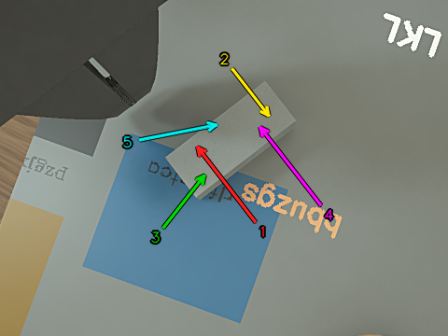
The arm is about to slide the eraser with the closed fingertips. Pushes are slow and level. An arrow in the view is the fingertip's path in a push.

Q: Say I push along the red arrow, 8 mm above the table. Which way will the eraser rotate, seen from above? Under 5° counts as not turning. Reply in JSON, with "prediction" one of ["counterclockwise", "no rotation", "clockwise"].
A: {"prediction": "clockwise"}
